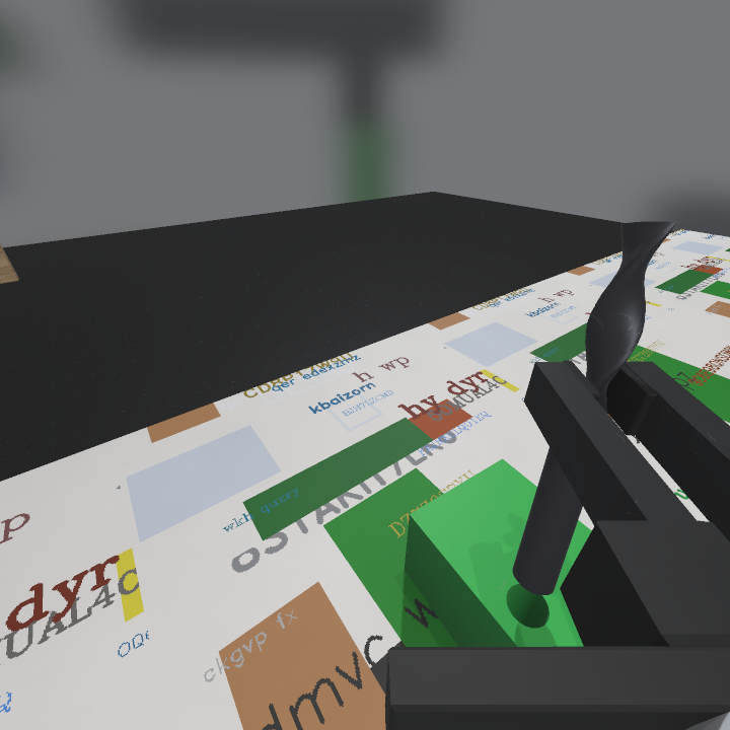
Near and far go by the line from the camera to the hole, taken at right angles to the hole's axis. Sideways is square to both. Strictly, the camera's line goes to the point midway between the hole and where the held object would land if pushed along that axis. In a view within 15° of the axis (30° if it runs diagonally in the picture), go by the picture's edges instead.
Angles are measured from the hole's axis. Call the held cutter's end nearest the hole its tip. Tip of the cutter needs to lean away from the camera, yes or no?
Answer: Yes
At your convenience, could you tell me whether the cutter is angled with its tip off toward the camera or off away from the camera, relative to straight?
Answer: Toward
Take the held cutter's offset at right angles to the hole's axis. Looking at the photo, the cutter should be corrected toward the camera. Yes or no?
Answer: Yes
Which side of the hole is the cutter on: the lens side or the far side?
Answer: the far side
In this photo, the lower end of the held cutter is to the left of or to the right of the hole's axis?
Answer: Left
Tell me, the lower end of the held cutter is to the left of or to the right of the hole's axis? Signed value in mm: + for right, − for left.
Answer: -1.7
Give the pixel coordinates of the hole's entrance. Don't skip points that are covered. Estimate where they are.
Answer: [527, 605]
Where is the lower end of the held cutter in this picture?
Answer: [531, 581]
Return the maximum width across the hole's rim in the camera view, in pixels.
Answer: 50 px
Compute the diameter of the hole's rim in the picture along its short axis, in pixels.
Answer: 35 px
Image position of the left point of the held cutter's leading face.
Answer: [516, 572]
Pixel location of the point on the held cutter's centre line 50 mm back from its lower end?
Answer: [576, 444]
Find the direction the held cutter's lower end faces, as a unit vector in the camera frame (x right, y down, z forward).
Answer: [-0.15, 0.96, 0.25]
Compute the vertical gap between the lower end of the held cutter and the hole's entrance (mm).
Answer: 10.7 mm
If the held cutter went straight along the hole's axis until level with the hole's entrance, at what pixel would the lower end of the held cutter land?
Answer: [524, 597]
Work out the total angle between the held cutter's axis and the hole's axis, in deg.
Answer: 21°
